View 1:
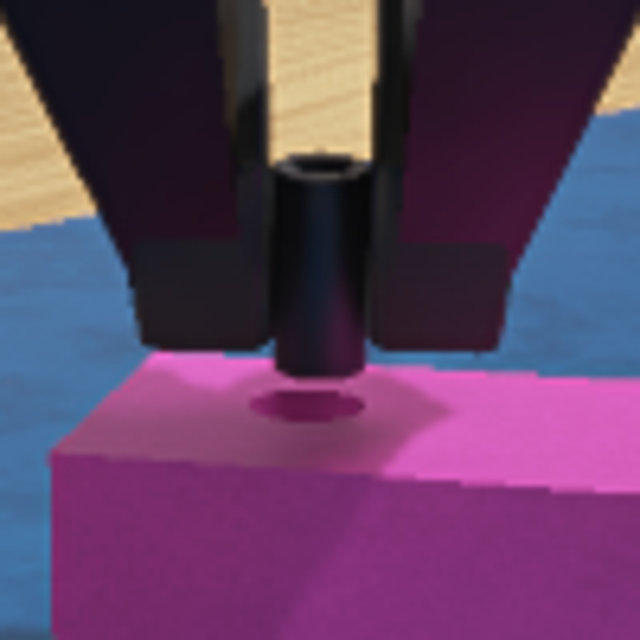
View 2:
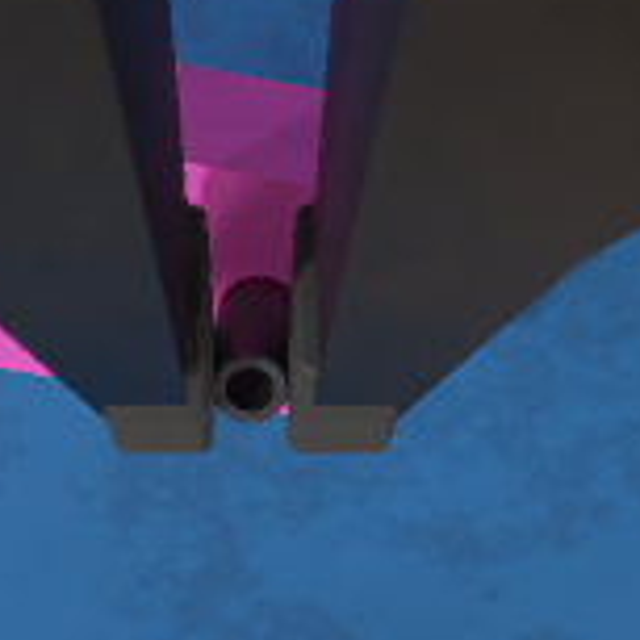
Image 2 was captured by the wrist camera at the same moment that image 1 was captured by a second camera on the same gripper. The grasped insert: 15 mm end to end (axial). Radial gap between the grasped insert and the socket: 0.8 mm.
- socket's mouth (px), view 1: (307, 405)
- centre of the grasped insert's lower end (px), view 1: (318, 363)
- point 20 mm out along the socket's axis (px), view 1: (309, 137)
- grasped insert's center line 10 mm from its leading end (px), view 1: (321, 233)
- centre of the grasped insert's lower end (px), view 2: (251, 321)
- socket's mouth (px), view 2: (259, 312)
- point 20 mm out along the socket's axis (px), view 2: (260, 424)
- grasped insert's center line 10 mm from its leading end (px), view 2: (250, 365)
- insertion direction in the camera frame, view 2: [0.00, -0.55, 0.83]
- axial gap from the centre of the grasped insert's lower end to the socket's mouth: 3 mm
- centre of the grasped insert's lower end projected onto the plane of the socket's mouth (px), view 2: (251, 304)
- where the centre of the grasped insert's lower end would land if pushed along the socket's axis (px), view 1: (318, 409)
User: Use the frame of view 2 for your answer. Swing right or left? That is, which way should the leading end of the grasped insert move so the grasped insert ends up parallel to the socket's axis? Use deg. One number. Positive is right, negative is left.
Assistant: -1
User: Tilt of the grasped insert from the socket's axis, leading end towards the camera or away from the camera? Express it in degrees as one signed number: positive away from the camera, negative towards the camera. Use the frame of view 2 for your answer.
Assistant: 6
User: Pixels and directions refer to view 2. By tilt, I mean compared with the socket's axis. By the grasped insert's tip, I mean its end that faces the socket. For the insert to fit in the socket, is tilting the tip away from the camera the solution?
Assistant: No
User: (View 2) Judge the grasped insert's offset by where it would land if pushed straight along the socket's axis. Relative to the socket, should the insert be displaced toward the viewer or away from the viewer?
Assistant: Away from the viewer
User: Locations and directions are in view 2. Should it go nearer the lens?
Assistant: No
